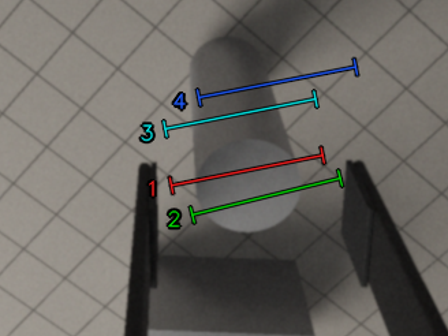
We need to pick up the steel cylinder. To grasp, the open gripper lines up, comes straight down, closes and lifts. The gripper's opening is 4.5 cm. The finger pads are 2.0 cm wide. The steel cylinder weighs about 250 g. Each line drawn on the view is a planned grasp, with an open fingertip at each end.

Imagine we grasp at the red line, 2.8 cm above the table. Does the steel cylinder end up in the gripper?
No
